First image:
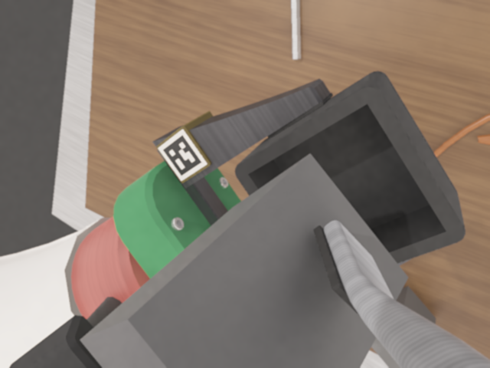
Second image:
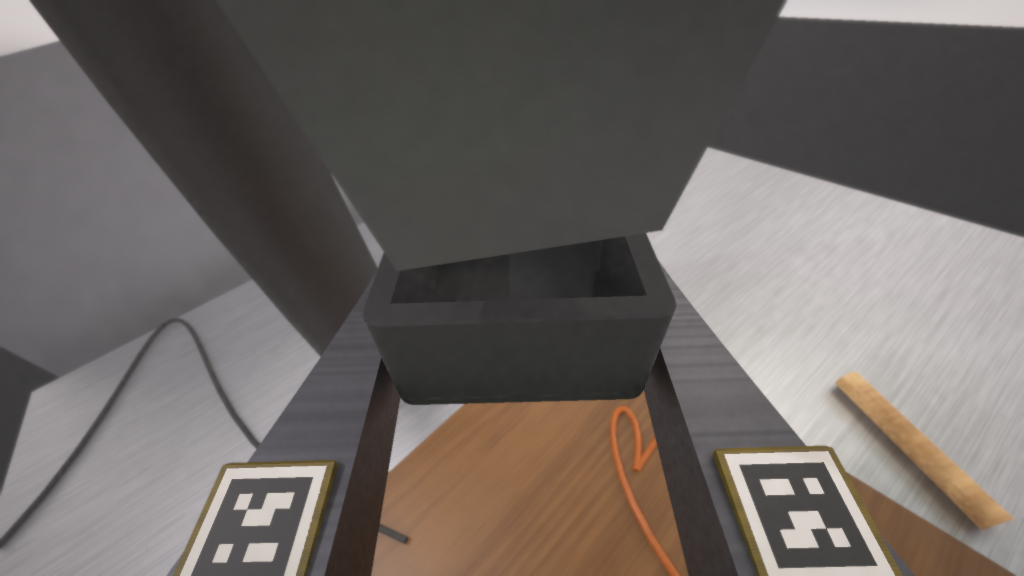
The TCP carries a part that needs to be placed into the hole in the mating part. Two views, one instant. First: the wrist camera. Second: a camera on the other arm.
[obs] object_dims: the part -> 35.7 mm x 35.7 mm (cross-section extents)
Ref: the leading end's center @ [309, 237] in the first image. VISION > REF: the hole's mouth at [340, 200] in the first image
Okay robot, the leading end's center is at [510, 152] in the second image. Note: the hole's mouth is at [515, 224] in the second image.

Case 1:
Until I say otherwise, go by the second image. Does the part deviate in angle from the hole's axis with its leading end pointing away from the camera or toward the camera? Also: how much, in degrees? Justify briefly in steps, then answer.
If it were straight, the part would be seen about 65° from end-on
It's seen about 46° from end-on
Its tail end leans 65 - 46 = 19° toward the camera, so its leading end points away from the camera
Answer: 19° away
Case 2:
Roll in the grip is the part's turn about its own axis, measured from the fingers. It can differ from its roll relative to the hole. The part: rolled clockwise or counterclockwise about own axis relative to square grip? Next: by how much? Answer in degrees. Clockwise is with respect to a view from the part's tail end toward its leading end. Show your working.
Across its leading end, its midline runs from [394, 169] to [624, 135]
Square in the fingers, that would run from [394, 172] to [623, 132]
So it's rolled about 2° clockwise
Answer: 2° clockwise
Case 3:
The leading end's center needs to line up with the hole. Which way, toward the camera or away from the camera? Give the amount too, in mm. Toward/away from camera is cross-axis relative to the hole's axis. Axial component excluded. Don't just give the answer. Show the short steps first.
The second image: leading end at [510, 152], hole at [515, 224]
The first image: leading end at [309, 237], hole at [340, 200]
Let g be the gap along the axis, d the offset away from the second image's camera, and s the offset to the right in the second image
s ≈ -0.4 mm
In the second image it looks 11.0 mm out along the axis: 0.82 g + 0.57 d = 11.0
In the first image it looks 11.7 mm out along the axis: 0.45 g - 0.69 d + 0.57 s = 11.7
Solving: g = 17.5 mm, d = -5.9 mm
Answer: 5.9 mm away
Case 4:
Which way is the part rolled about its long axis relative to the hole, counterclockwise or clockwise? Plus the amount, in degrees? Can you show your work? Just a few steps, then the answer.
Across its leading end, its midline runs from [394, 169] to [624, 135]
Matched to the hole, that would run from [395, 158] to [628, 146]
So it's rolled about 7° counterclockwise
Answer: 7° counterclockwise
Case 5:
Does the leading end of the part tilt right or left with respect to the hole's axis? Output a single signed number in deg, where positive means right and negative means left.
1
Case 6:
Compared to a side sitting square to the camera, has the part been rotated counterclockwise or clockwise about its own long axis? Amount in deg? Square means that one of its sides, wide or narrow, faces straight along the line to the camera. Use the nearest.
6° counterclockwise
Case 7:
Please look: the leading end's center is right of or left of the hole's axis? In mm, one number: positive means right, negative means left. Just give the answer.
-0.4
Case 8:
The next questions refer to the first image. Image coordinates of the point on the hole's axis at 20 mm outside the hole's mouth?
[327, 235]
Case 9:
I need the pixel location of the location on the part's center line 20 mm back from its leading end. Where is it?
[266, 288]
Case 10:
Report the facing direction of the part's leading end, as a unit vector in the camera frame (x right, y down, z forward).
[0.60, -0.50, 0.63]
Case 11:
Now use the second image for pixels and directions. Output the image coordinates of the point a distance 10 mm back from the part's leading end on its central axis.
[507, 93]
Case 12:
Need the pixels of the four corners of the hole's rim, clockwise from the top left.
[427, 177], [601, 171], [647, 295], [390, 303]
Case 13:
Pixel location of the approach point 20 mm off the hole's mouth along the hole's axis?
[511, 121]
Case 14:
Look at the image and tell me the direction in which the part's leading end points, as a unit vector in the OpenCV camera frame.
[0.04, 0.44, 0.90]
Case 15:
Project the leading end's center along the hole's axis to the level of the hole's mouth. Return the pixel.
[514, 243]
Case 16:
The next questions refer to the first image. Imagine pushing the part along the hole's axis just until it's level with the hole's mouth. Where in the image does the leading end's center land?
[322, 208]
